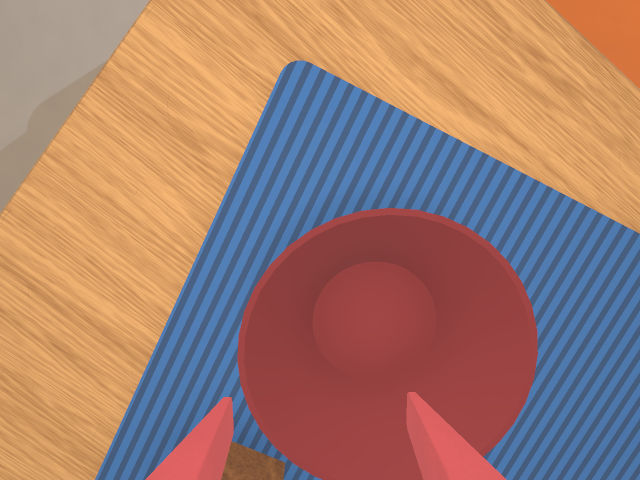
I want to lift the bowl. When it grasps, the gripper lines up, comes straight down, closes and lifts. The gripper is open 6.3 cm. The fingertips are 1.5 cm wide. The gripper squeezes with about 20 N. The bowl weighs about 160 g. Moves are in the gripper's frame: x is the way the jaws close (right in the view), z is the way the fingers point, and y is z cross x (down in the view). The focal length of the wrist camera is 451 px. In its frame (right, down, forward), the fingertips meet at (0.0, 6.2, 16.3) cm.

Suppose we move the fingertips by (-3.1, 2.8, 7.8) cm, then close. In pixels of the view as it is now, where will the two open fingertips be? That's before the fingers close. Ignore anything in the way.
(204, 383) and (321, 380)

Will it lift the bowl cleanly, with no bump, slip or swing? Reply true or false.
false

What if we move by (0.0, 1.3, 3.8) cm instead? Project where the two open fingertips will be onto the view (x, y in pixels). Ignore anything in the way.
(249, 395) and (389, 391)

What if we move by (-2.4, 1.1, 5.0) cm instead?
(202, 379) and (334, 375)

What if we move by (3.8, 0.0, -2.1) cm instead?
(340, 447) and (538, 442)
